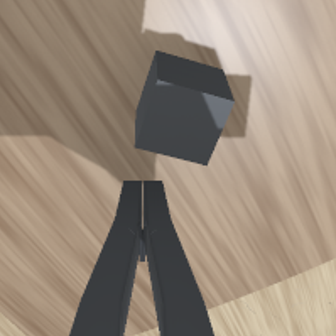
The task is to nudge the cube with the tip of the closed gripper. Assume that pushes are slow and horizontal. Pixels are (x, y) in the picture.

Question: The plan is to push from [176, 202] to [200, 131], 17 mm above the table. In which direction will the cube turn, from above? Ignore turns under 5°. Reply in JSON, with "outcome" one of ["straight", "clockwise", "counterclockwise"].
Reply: {"outcome": "counterclockwise"}
